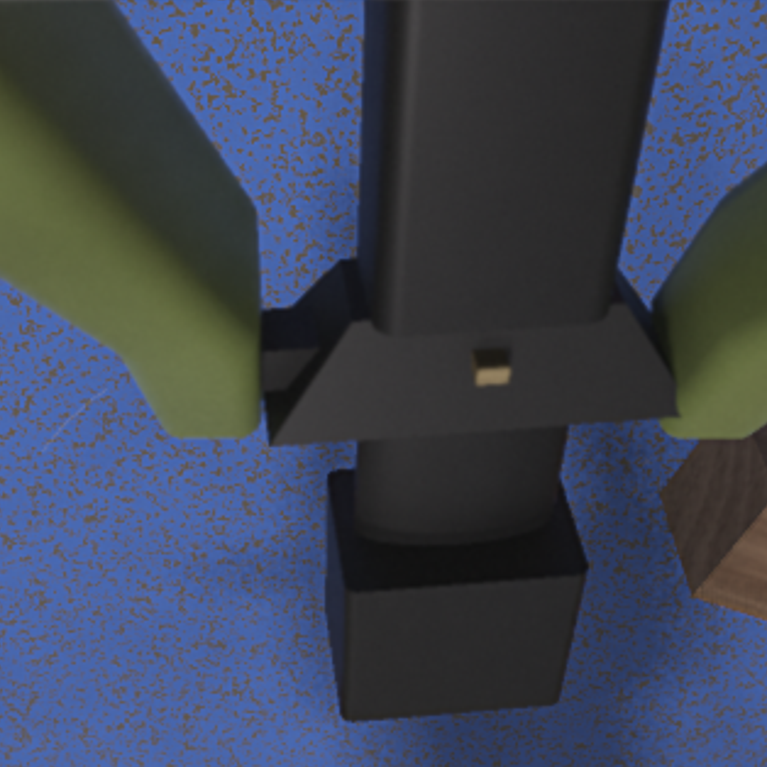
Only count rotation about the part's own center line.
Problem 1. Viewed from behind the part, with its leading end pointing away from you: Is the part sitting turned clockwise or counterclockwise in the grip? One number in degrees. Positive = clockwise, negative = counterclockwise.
-5
